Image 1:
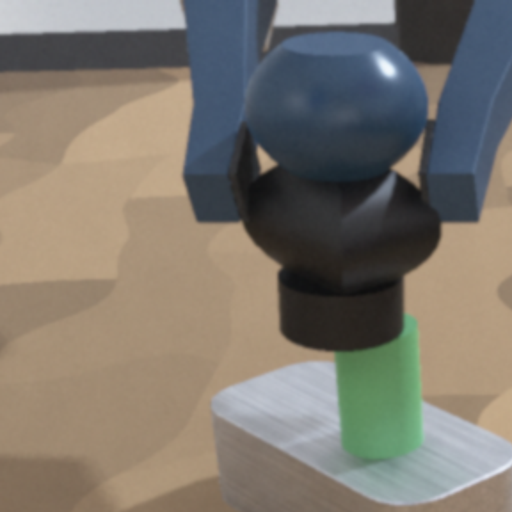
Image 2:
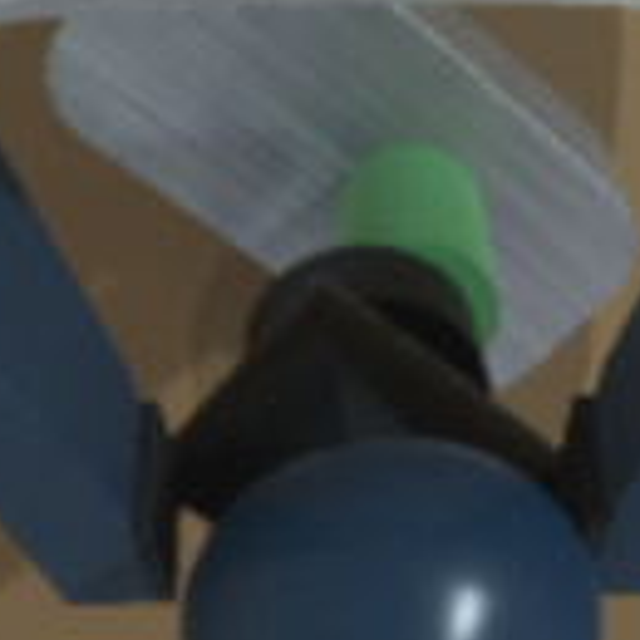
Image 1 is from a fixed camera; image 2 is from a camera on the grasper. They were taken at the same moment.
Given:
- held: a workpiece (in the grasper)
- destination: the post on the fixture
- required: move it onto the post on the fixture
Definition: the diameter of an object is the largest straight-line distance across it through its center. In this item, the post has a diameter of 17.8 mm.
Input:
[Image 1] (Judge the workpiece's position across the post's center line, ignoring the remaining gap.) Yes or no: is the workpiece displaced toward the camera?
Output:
Yes

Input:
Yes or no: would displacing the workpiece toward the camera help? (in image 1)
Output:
No

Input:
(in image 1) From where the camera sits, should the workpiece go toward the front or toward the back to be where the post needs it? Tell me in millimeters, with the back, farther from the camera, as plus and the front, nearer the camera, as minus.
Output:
+2.1 mm

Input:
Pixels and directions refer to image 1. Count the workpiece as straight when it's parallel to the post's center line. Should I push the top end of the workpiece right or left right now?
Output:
Left

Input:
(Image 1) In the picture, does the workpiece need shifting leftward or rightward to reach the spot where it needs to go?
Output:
It needs shifting rightward.

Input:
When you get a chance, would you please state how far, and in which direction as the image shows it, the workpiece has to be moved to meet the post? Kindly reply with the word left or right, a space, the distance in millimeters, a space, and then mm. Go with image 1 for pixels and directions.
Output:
right 6.7 mm

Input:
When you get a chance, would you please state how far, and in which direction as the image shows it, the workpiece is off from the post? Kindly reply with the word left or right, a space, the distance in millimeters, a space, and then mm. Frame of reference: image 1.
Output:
left 6.7 mm
